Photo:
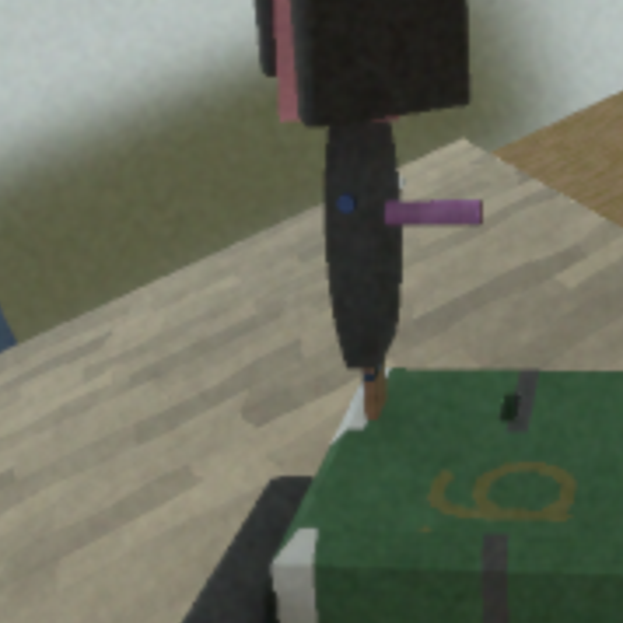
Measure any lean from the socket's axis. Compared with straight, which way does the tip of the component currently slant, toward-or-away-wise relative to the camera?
Toward the camera
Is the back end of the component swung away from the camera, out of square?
Yes
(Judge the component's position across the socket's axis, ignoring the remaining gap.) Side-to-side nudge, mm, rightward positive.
11.6 mm
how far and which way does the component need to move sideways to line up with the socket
11.6 mm right
